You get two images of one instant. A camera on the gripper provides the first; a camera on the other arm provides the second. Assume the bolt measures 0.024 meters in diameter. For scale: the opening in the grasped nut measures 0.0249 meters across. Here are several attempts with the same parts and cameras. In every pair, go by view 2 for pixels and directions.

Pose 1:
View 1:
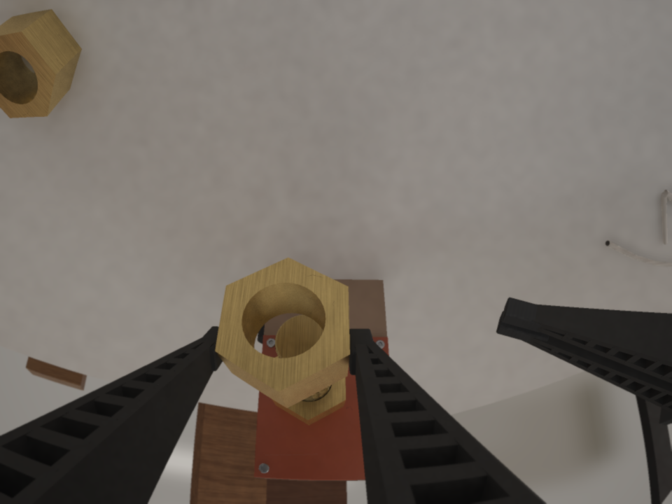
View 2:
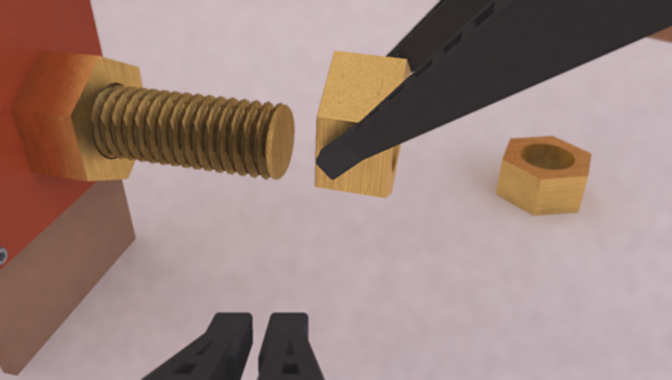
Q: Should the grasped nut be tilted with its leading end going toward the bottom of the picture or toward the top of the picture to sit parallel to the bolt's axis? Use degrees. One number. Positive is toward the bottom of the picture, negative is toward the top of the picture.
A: 1

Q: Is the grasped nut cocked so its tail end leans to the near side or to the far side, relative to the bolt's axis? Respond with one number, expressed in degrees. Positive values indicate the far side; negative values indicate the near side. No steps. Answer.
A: 3

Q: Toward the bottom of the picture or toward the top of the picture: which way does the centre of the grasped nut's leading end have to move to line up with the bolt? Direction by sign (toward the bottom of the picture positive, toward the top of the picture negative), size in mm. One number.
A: 8

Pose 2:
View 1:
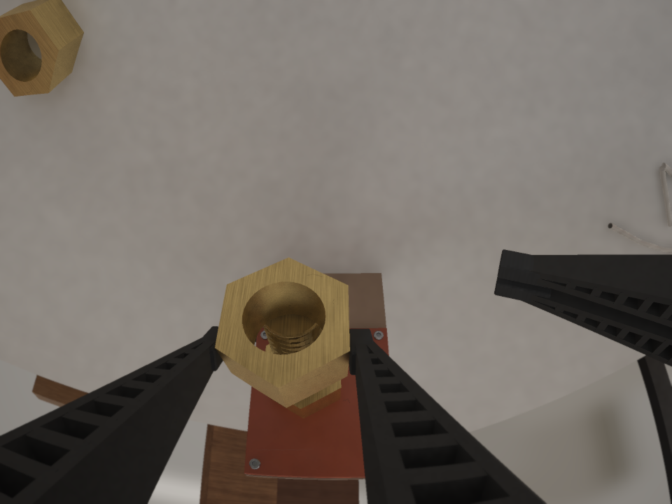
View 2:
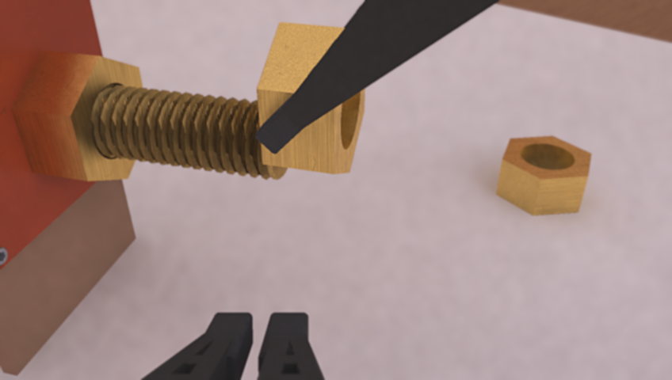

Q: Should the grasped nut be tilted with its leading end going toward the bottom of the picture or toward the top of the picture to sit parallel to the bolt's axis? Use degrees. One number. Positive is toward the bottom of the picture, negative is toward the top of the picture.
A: 0

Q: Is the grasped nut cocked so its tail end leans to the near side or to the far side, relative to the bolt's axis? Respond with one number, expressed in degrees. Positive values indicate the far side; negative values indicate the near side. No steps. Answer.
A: 0

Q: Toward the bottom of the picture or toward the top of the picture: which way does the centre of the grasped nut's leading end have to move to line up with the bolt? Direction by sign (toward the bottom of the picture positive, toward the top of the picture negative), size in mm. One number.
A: 13

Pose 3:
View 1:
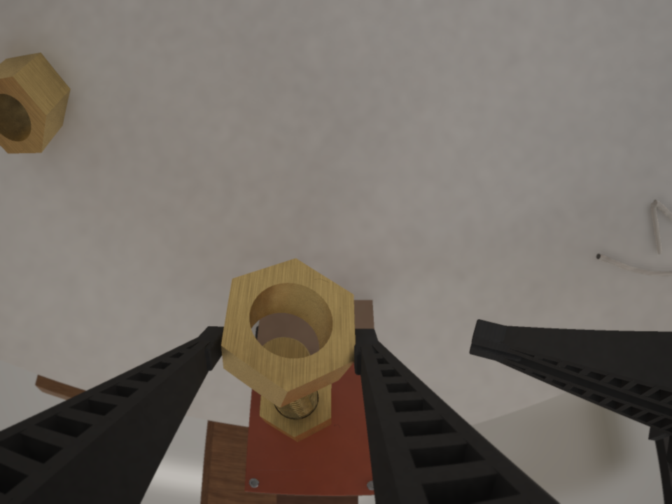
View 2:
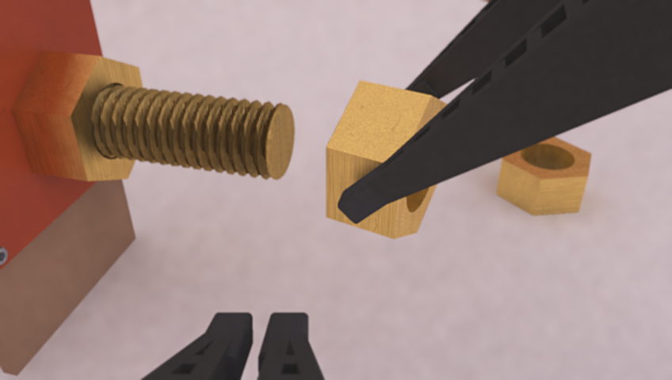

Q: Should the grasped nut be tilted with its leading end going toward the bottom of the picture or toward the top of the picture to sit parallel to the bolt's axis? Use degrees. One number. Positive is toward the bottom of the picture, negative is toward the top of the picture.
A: 7

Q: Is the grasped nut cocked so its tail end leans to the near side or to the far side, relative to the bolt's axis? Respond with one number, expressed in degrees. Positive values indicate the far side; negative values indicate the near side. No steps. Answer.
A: -11

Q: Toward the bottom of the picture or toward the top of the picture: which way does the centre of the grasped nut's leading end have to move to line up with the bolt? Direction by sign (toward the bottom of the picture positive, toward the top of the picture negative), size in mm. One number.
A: 0
